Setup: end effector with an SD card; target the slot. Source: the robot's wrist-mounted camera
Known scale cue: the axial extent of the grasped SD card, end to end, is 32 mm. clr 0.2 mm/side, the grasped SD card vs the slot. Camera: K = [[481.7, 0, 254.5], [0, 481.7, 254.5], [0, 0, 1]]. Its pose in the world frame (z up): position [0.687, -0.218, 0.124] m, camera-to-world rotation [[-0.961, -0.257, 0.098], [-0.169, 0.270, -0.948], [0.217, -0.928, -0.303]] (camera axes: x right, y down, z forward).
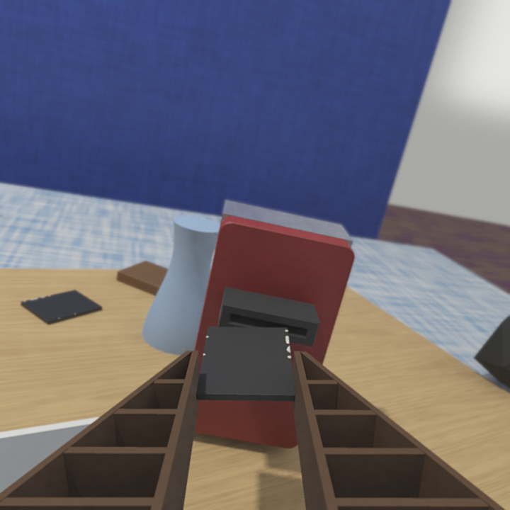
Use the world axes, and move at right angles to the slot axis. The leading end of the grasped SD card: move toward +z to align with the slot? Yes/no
yes

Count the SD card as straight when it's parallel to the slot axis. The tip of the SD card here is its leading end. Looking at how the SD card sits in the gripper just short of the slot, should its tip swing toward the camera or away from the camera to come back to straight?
Its tip should swing 3° away from the camera.

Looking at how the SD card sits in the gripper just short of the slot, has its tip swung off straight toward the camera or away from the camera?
Its tip has swung 3° toward the camera.

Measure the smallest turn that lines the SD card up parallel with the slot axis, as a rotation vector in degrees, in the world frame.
[4, 1, 0]

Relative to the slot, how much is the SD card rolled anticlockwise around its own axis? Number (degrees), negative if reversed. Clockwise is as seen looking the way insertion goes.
12

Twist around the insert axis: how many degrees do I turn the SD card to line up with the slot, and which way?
12°, clockwise

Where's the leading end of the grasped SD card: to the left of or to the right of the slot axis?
left

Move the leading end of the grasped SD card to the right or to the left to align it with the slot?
right

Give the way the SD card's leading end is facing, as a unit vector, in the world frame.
[0.18, -0.98, 0.06]
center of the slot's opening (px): (268, 325)
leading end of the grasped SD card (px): (247, 329)
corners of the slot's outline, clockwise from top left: (230, 314), (307, 329), (305, 336), (229, 321)
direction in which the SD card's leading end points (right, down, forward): [0.00, -0.37, 0.93]
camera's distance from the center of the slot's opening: 15.1 cm
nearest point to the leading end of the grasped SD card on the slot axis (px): (269, 329)
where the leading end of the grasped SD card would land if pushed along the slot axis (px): (247, 326)
